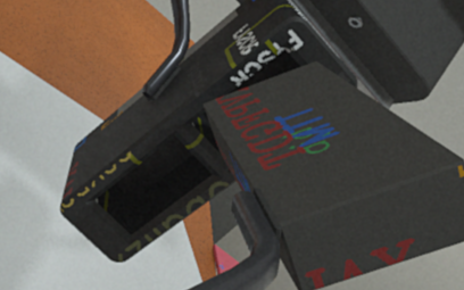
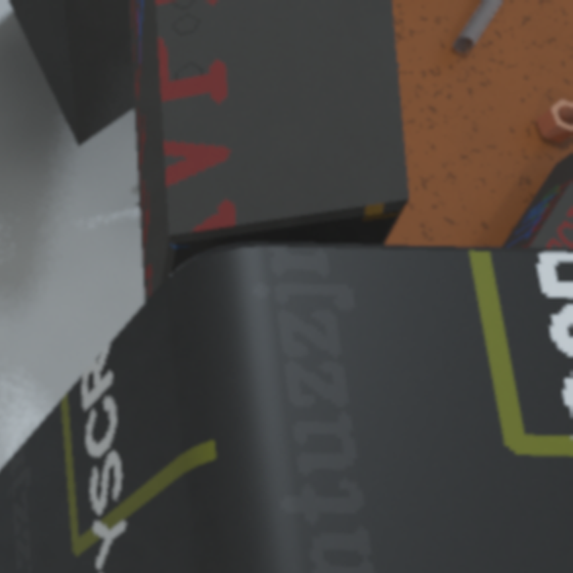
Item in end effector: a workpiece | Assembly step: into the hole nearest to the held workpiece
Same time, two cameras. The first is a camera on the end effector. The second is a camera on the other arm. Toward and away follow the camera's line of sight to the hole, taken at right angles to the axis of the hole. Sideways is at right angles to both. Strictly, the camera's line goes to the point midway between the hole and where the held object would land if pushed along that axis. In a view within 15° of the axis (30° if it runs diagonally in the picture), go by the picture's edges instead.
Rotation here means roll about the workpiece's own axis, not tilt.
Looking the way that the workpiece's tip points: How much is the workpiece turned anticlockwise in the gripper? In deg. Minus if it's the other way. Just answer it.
23.9
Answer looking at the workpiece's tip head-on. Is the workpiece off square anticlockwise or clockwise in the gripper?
Clockwise
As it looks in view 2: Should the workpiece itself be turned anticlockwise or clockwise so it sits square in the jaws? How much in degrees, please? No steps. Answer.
23.9° anticlockwise
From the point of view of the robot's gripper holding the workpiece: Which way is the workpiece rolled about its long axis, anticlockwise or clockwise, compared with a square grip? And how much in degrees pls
23.9° anticlockwise
